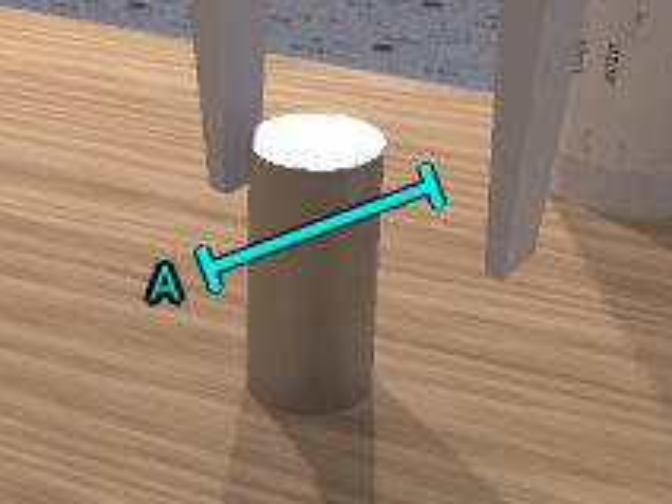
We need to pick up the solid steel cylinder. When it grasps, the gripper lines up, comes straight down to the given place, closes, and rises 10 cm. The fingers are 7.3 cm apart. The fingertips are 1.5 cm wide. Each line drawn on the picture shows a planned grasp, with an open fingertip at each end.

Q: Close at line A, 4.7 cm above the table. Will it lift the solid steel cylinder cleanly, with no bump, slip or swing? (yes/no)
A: yes
